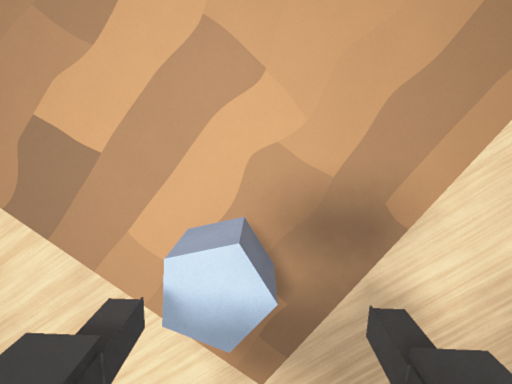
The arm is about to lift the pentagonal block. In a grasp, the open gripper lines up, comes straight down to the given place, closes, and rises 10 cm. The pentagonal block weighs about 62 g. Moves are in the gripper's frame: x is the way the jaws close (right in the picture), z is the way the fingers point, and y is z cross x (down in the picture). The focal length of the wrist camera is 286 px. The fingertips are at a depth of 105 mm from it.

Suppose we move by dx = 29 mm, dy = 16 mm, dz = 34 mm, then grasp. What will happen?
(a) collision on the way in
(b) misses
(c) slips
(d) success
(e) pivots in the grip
a
